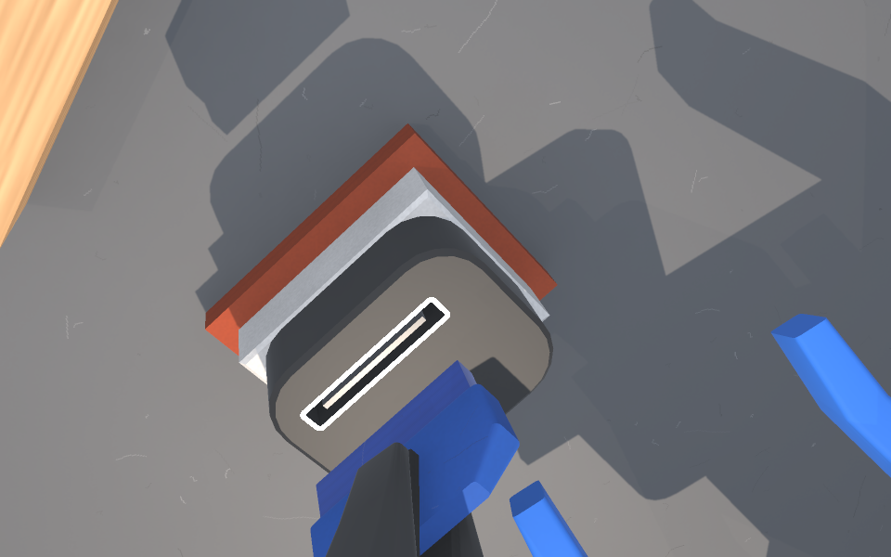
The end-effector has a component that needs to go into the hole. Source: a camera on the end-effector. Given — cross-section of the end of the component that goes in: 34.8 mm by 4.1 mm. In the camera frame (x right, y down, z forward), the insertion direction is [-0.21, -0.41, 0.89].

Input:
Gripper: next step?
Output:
It's lined up and straight, so guide it straight in.
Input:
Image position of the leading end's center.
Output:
[392, 428]
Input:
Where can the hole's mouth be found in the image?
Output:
[374, 365]
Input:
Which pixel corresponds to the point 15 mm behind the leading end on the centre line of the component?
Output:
[407, 479]
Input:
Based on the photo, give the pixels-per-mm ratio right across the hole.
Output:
5.0
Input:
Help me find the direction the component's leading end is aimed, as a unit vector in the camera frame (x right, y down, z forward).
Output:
[-0.21, -0.41, 0.89]
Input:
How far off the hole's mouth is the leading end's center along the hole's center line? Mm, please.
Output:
23.3 mm
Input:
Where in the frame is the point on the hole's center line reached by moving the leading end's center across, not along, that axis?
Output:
[393, 429]
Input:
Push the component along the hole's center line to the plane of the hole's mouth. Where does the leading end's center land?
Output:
[374, 364]
